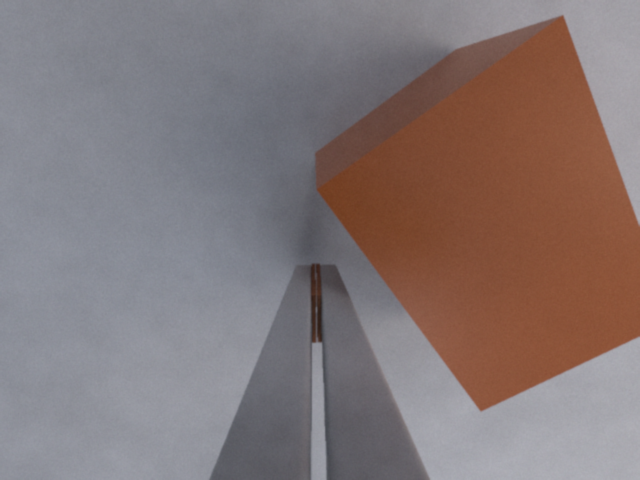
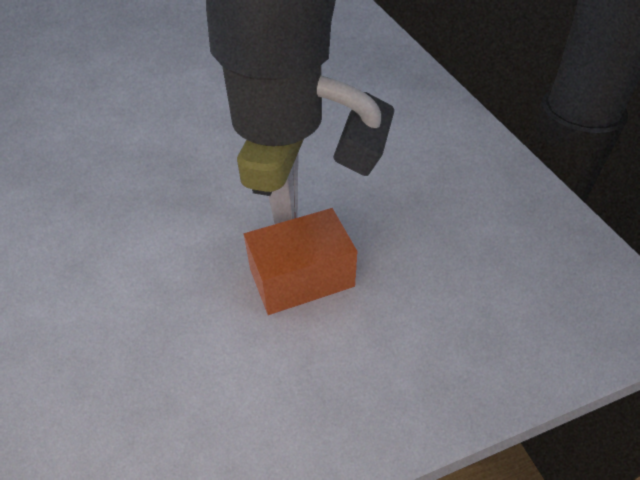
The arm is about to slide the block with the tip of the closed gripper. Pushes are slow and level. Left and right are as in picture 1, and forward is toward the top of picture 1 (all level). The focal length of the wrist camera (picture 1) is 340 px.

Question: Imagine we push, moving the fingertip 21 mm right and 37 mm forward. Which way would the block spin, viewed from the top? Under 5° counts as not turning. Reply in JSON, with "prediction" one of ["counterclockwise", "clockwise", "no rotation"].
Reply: {"prediction": "clockwise"}

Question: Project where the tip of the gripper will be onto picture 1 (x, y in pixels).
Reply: [384, 175]

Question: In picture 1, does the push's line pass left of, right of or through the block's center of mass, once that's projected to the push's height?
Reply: Left of it

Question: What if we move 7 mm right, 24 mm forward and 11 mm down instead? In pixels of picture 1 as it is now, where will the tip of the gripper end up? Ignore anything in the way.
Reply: [336, 208]

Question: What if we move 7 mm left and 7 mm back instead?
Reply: [294, 303]

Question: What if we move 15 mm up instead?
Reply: [316, 310]
